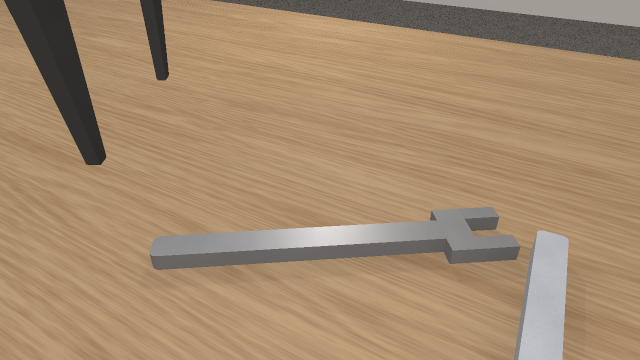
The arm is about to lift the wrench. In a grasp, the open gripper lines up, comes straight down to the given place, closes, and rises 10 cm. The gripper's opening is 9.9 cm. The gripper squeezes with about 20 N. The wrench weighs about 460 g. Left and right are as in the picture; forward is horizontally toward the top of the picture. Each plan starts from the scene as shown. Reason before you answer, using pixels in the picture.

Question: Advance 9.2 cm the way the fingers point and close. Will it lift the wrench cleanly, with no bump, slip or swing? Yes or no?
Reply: Open fingertips: (184, 199) and (143, 302)
Their height above the table: 0.8 cm
Way in: clear.
The fingers overlap it by 0.4 cm from their tips.
Width at the pads: 1.9 cm
Once gripped, the pads press on it head-on.
Weight: about 460 g
Center of mass: (350, 241), 12.0 cm horizontally from the middle of where it's gripped
That's more twist than the pads can resist.
Answer: No

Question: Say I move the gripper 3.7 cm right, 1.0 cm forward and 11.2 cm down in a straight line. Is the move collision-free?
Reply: Path of the gripper's tip: (136, 112) to (229, 256)
Height above the table: 10.0 cm to -1.2 cm
After 10.6 cm, a finger hits the table at (229, 201).
Answer: No.

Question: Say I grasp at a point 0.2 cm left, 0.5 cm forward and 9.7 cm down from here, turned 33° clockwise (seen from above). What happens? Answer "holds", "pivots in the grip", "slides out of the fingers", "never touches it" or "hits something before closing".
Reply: Open fingertips: (102, 291) and (219, 206)
Their height above the table: 0.3 cm
Way in: clear.
The fingers overlap it by 0.8 cm from their tips.
They meet a corner or a slope.
That's too steep for friction to hold.
Answer: slides out of the fingers
